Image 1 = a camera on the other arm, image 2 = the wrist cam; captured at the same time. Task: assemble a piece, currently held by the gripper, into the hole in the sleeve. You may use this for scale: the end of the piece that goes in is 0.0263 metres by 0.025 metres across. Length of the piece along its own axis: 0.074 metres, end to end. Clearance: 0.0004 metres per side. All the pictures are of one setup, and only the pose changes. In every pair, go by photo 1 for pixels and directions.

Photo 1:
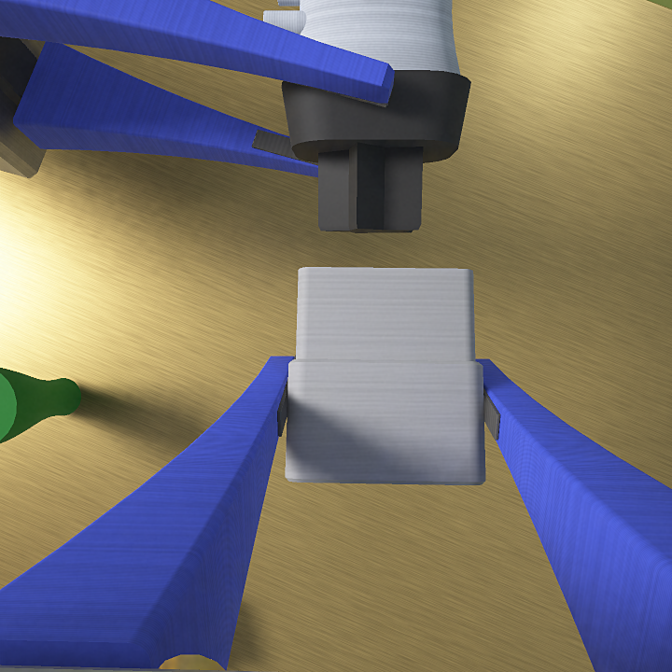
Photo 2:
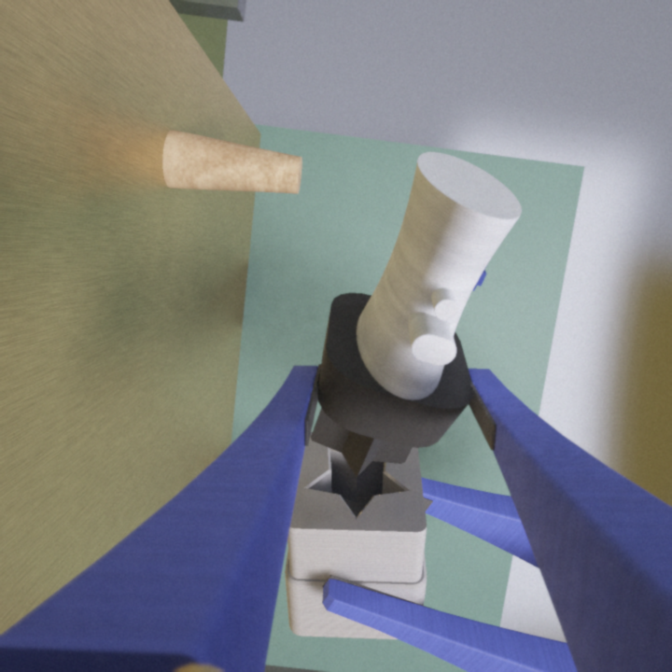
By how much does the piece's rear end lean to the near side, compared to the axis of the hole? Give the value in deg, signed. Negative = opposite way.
17
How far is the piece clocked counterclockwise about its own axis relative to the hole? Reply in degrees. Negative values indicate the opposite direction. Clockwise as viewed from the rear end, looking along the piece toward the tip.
0
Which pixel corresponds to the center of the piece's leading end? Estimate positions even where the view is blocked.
(372, 231)
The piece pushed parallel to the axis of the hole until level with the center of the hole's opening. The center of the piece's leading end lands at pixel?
(372, 288)

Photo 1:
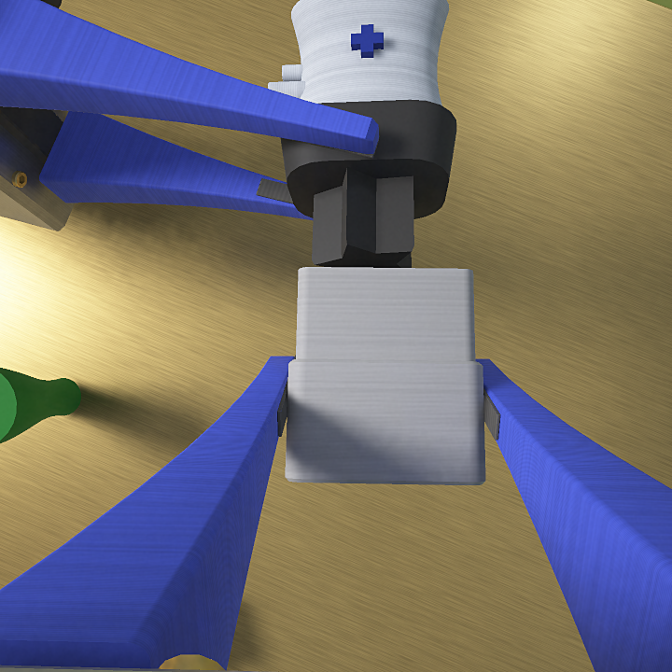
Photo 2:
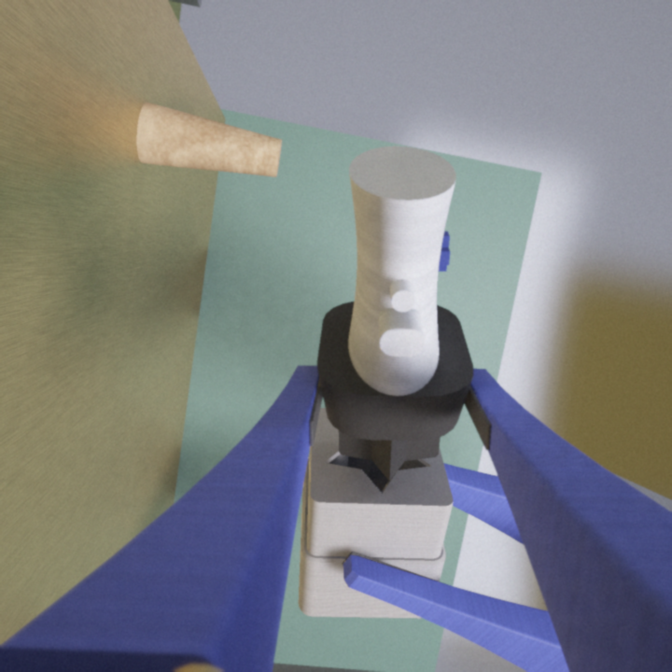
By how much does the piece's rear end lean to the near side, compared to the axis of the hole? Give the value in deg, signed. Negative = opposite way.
-4
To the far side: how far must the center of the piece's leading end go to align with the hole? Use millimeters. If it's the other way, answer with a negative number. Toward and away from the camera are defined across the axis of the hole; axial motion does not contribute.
2.2
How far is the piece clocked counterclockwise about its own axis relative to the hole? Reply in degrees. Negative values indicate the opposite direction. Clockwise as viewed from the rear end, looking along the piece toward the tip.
-4
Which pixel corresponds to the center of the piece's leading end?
(367, 264)
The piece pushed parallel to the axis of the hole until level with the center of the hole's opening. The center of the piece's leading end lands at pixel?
(367, 286)

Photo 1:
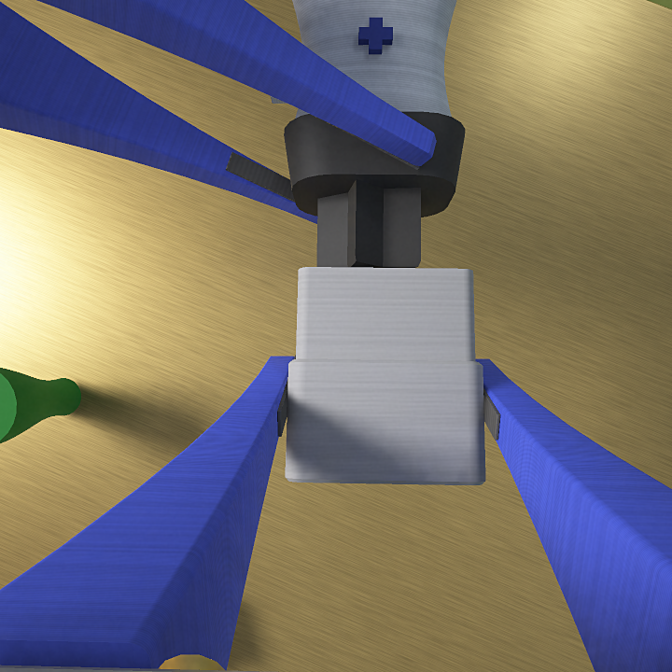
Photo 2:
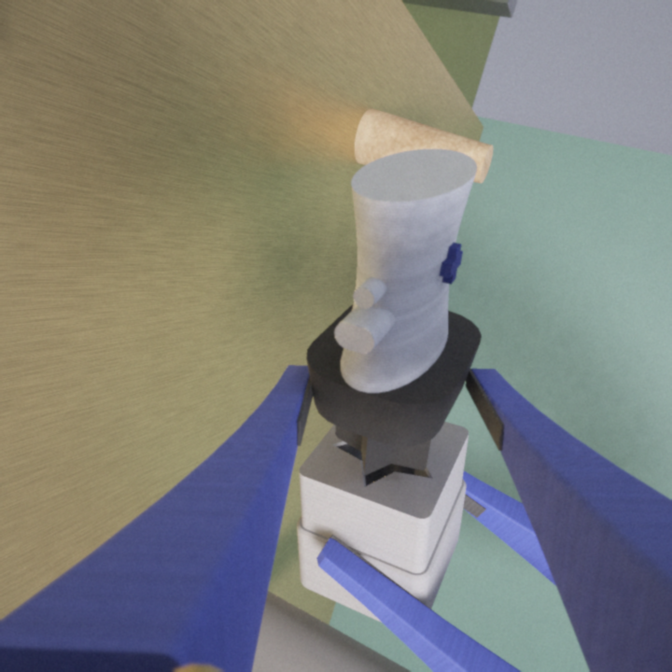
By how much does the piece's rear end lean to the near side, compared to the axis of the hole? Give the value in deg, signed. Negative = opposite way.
3
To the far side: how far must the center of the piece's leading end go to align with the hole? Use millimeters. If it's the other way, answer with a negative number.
0.2
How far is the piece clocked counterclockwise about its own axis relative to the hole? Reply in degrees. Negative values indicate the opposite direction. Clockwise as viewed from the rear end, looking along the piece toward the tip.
0
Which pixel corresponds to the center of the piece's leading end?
(371, 273)
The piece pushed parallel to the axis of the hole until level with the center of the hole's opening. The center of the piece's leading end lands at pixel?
(371, 288)

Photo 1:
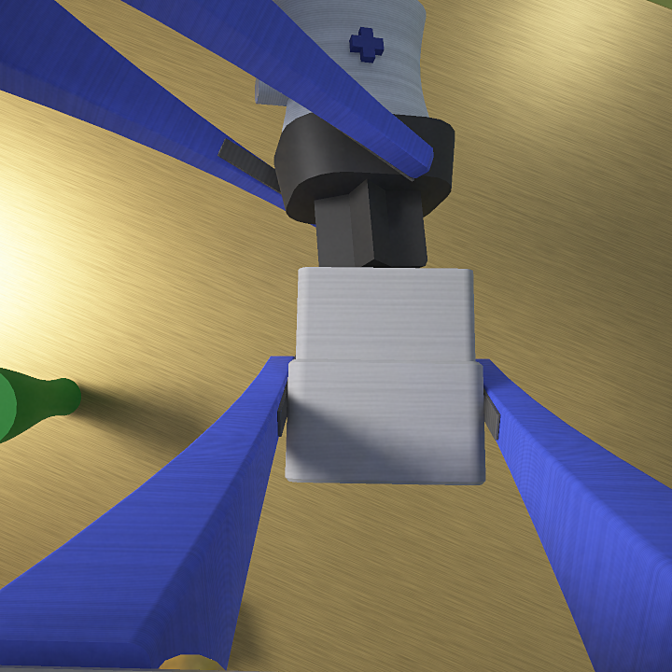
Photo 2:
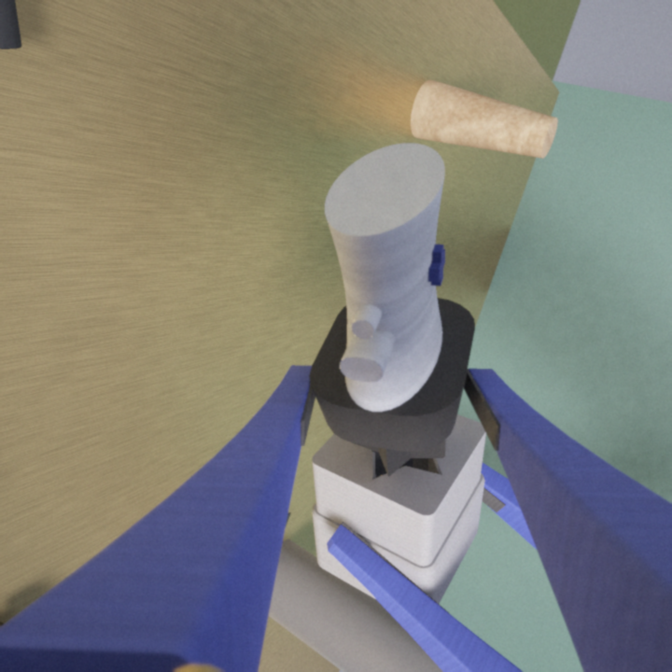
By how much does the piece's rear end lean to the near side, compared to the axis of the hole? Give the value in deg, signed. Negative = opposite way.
0
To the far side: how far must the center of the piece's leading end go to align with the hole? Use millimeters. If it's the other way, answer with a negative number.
0.7
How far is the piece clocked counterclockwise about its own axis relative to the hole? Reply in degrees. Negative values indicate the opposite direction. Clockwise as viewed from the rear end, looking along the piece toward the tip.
16
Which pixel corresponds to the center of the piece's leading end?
(373, 274)
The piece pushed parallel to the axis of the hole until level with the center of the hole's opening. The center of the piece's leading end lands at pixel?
(373, 288)

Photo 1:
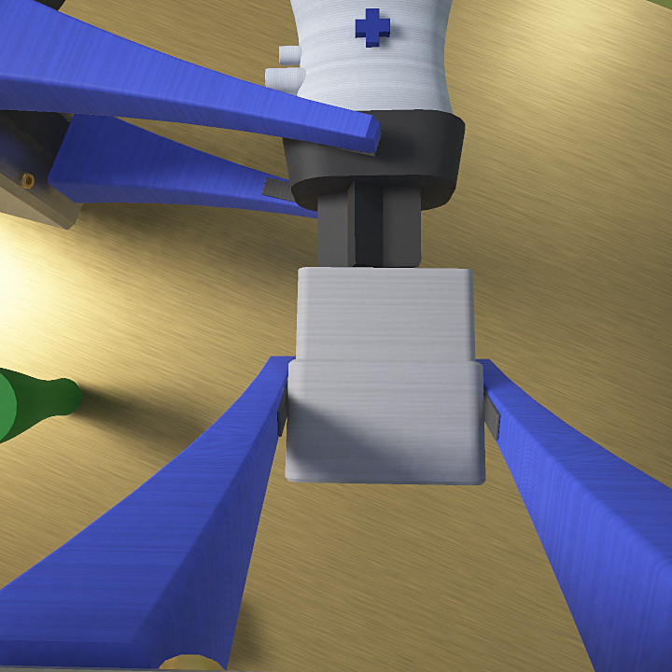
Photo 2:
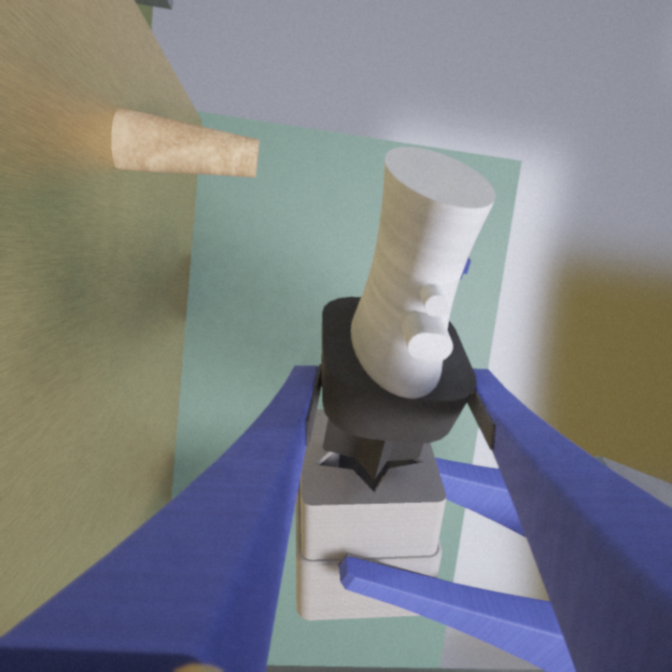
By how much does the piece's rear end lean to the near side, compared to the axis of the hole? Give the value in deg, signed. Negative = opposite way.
7
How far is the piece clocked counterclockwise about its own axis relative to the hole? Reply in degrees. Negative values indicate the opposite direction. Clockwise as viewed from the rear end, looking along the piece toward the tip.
-2
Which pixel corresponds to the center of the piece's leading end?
(372, 271)
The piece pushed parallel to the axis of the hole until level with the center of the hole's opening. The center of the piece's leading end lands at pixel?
(372, 288)
